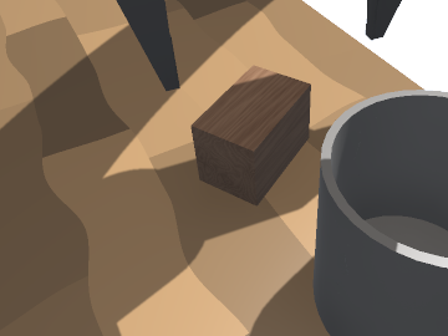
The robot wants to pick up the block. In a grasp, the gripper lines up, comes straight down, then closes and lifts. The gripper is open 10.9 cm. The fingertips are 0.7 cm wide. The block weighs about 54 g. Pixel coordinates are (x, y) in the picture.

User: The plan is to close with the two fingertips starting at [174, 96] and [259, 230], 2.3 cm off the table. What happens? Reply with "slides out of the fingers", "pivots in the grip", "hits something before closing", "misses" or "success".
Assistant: slides out of the fingers
